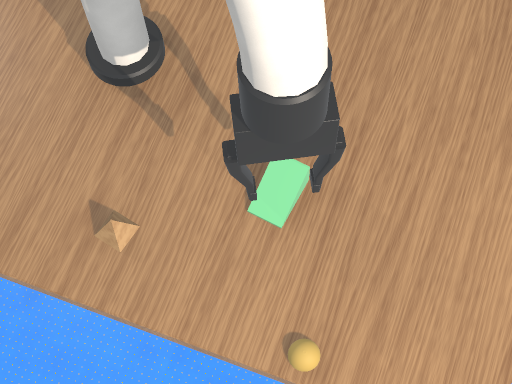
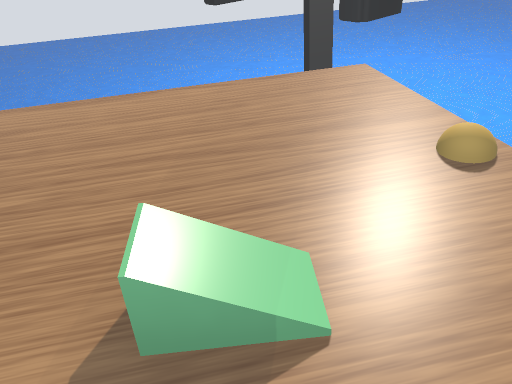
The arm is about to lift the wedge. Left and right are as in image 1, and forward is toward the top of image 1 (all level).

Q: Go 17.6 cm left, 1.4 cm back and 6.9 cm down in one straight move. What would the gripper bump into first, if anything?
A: Nothing
